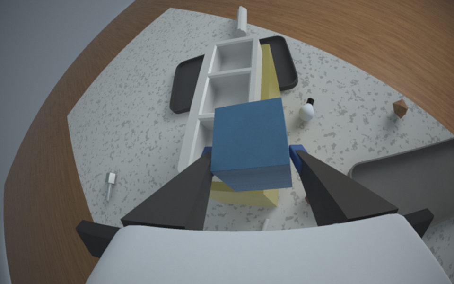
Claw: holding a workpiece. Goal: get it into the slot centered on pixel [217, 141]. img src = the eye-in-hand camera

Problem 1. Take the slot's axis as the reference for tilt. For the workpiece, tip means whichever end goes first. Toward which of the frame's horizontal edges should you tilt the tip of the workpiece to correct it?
Toward the top edge
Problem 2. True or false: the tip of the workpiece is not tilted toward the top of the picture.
True
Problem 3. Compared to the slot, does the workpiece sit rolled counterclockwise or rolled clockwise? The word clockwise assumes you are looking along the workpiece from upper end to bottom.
Counterclockwise
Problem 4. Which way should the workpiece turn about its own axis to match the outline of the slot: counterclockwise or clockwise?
Clockwise
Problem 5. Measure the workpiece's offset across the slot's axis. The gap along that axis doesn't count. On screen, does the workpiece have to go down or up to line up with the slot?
Up
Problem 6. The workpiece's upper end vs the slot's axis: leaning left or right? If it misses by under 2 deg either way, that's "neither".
neither
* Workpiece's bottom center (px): x=262, y=163
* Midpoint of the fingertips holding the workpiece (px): x=253, y=150
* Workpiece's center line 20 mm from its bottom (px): x=257, y=152
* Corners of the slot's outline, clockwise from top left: x=199, y=120, x=245, y=117, x=239, y=167, x=190, y=165
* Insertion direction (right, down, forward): [0.33, 0.39, 0.86]
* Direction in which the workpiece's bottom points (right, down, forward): [0.32, 0.44, 0.84]
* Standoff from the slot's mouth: 6 mm
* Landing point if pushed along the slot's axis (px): x=264, y=165
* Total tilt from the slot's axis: 3 deg
